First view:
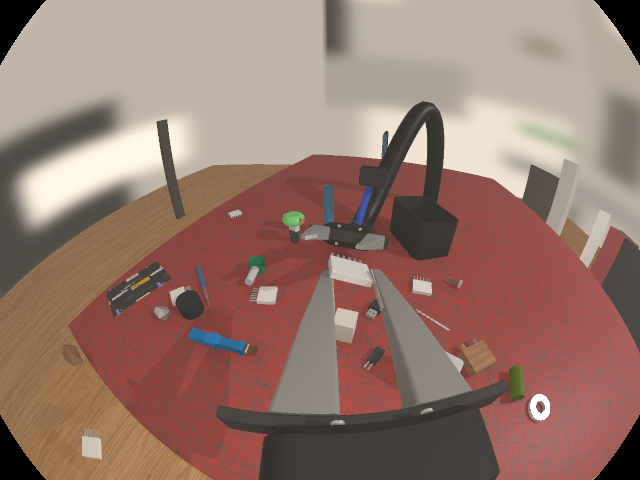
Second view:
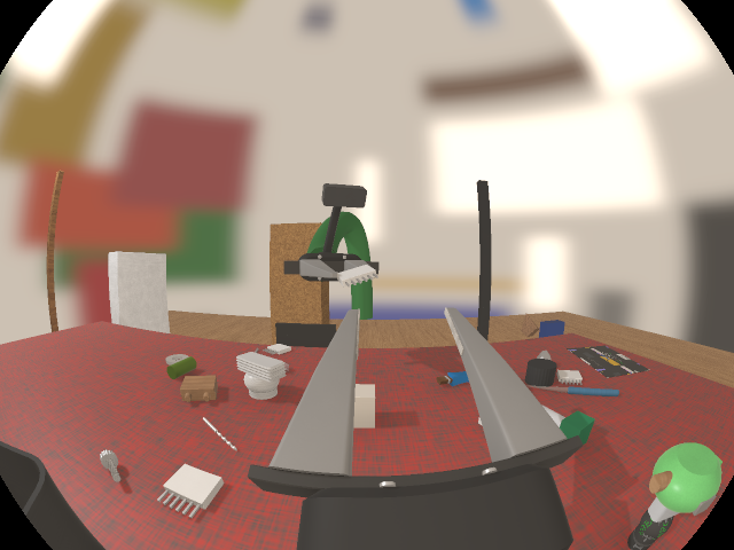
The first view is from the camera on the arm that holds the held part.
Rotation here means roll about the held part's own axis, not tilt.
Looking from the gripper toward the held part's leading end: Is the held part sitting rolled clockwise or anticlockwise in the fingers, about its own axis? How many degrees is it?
Clockwise, 17°
